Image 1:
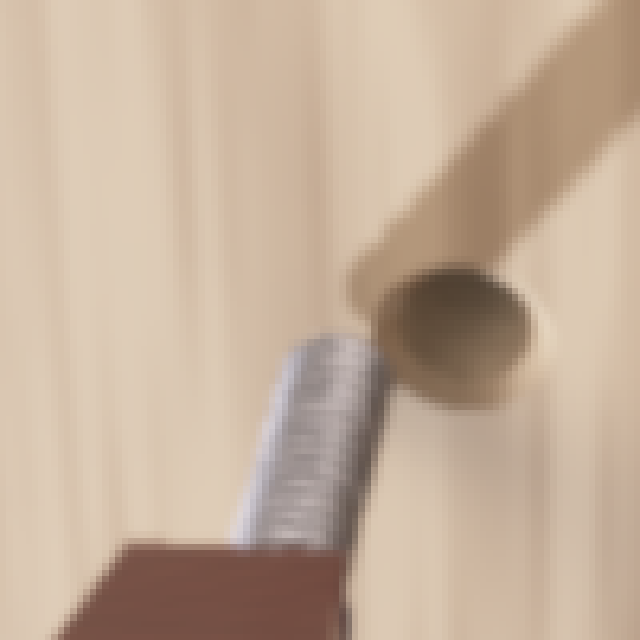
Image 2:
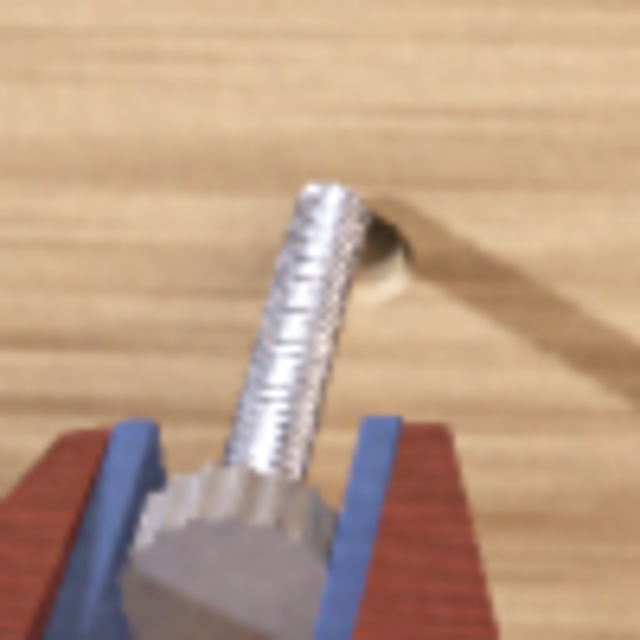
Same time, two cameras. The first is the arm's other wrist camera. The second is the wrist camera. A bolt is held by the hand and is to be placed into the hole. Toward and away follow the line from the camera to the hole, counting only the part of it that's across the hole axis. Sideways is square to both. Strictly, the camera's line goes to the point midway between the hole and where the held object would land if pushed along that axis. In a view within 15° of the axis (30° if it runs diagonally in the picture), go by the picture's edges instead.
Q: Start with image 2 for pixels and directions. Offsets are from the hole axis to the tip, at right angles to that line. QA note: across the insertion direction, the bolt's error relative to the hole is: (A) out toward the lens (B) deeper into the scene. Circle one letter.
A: A
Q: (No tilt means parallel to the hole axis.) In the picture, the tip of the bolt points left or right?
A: left
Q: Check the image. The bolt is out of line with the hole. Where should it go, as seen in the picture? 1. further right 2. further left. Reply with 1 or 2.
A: 1
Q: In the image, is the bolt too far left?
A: Yes
